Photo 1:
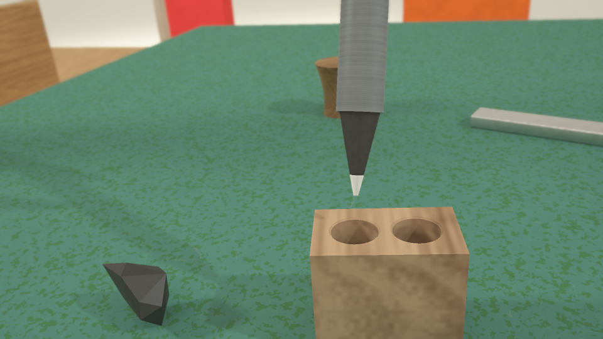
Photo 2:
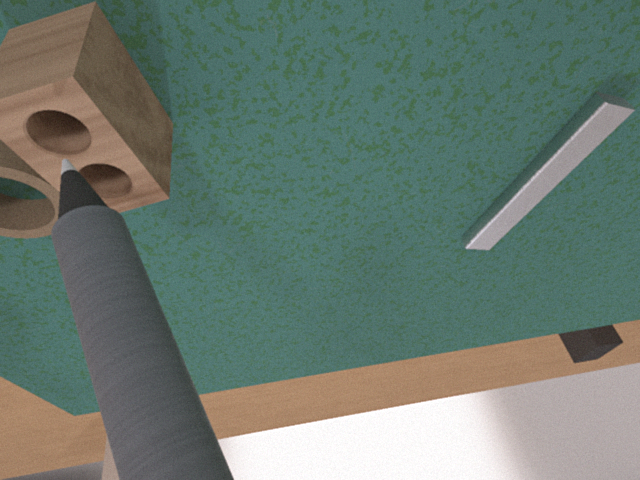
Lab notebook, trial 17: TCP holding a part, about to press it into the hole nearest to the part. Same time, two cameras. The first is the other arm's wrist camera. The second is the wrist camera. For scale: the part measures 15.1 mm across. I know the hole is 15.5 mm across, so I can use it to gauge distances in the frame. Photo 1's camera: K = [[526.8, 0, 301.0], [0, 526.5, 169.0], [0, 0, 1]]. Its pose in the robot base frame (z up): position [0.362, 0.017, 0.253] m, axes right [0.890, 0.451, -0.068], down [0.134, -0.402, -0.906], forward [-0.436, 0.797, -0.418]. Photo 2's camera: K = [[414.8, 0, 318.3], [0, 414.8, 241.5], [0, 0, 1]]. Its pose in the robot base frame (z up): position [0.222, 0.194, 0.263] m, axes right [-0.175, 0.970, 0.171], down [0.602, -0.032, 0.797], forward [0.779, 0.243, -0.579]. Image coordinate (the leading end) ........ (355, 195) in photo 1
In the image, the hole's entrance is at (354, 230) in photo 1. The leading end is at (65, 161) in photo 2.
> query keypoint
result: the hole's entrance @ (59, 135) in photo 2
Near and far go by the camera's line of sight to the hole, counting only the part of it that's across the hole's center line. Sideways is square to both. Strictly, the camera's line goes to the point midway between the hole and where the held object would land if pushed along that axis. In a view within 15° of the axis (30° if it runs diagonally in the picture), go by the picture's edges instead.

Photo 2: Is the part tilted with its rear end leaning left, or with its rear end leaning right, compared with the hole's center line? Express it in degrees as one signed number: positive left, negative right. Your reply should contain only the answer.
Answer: -17

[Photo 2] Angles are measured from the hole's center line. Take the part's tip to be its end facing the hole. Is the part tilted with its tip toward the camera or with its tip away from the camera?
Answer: It's tilted 13° with its tip away from the camera.

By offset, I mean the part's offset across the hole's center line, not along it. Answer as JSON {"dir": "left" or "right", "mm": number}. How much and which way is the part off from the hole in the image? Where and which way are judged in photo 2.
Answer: {"dir": "right", "mm": 2.9}

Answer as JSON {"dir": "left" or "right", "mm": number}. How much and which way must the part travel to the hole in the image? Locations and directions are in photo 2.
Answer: {"dir": "left", "mm": 2.9}
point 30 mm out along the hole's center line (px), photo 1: (351, 144)
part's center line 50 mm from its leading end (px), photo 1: (363, 37)
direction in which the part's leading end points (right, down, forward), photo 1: [-0.04, 1.00, 0.08]
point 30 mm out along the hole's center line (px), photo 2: (34, 219)
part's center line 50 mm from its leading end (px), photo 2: (118, 310)
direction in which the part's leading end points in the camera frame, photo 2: [-0.52, -0.69, 0.50]
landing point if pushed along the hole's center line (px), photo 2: (72, 133)
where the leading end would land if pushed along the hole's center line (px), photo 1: (356, 224)

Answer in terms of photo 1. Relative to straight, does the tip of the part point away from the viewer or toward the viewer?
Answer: toward

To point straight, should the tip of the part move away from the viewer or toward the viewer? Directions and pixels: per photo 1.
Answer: away
